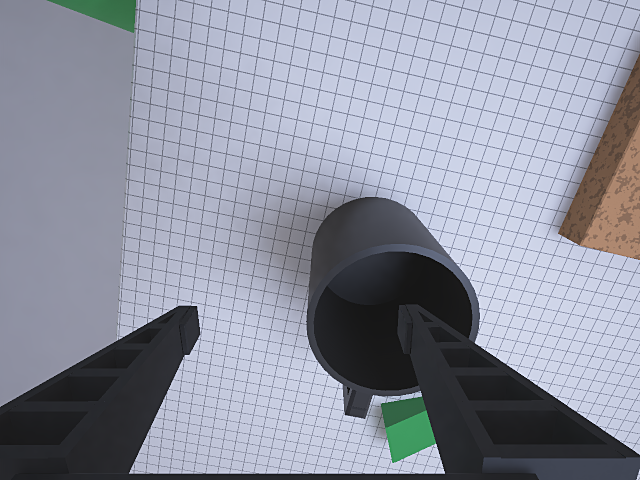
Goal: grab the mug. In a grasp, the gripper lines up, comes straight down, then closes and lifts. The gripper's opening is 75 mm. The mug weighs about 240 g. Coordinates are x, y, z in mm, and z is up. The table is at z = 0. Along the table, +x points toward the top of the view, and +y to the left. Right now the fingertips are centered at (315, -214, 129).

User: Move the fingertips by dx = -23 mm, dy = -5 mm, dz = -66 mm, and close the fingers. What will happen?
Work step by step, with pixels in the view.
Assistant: Open fingertips: (246, 295) and (383, 295)
Their height above the table: 63 mm
Way in: clear.
The fingers overlap it by 32 mm from their tips.
Width at the pads: 3 mm
Once gripped, the pads press on it head-on.
Weight: about 240 g
Center of mass: (375, 287), 38 mm horizontally from the middle of where it's gripped
The pads can hold that.
Answer: It's held firmly, and lifts cleanly.

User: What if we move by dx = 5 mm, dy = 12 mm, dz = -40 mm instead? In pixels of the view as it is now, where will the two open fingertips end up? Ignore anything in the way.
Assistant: (198, 267) and (358, 266)

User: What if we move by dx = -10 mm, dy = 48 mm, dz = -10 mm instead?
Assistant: (93, 327) and (275, 327)

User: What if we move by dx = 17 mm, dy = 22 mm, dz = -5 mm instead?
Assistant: (140, 273) and (339, 272)

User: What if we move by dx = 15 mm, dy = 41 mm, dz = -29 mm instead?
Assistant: (121, 254) and (293, 253)
